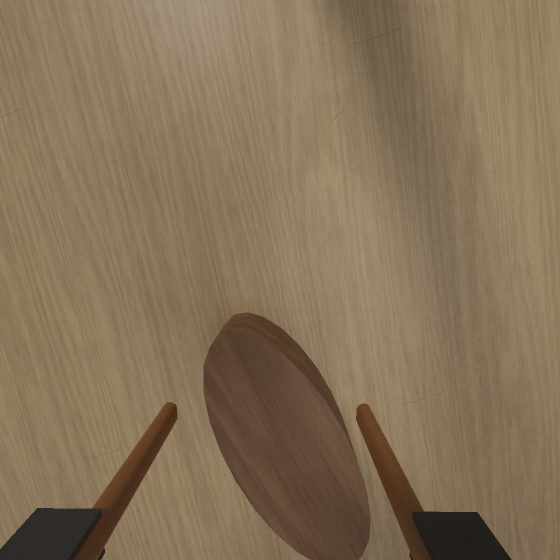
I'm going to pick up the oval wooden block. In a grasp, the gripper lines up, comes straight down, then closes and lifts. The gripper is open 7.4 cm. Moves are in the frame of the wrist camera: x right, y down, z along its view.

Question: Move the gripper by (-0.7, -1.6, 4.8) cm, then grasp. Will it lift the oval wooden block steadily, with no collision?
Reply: No.
